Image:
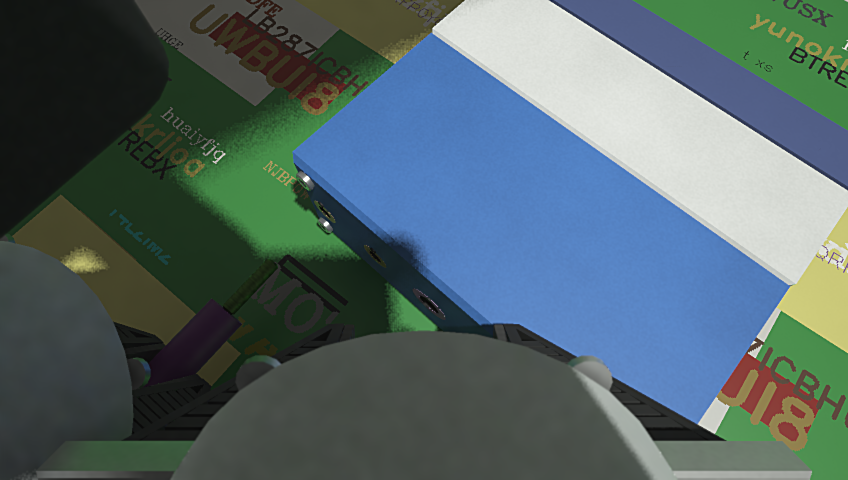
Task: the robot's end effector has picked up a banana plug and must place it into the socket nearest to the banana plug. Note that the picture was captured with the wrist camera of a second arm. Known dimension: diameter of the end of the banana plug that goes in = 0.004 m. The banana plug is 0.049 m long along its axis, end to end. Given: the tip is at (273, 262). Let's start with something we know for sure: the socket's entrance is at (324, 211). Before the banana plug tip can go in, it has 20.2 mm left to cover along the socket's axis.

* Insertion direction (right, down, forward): [0.67, -0.69, 0.27]
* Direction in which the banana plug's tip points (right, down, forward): [0.62, -0.73, 0.29]
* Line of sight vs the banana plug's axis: 86°
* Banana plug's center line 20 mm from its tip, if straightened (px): (217, 313)
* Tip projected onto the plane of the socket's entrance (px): (326, 213)

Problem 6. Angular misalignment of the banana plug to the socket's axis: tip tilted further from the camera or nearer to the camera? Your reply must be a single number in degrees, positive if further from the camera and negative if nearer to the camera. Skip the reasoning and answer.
2

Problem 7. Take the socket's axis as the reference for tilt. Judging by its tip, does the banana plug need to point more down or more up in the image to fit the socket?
down

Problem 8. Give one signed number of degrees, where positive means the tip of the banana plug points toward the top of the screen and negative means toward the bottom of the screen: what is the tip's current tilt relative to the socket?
4
